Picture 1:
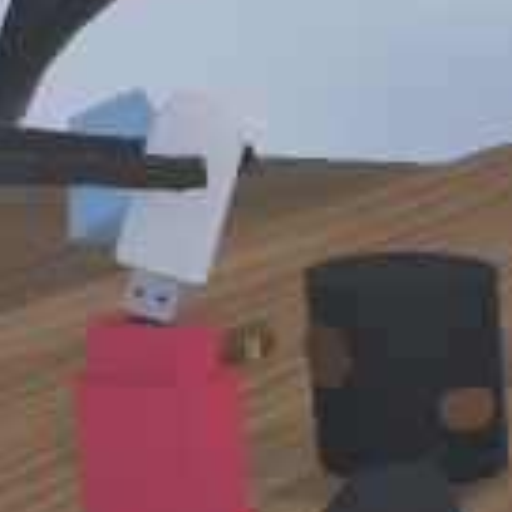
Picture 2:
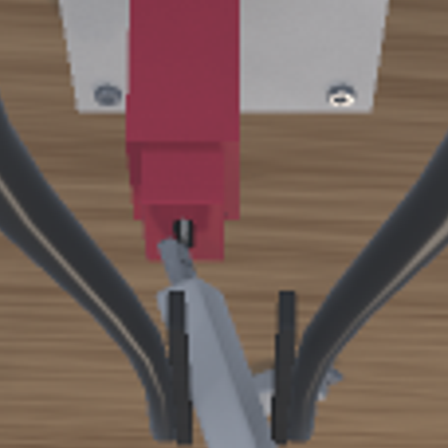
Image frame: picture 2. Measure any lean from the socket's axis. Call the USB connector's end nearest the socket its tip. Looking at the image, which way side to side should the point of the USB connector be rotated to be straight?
Right

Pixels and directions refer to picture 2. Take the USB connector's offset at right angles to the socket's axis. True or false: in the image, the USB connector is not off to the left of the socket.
False

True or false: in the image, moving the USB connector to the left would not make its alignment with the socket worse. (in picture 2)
False

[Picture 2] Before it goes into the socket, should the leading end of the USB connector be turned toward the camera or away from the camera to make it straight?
away

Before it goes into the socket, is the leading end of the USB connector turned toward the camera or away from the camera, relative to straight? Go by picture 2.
toward
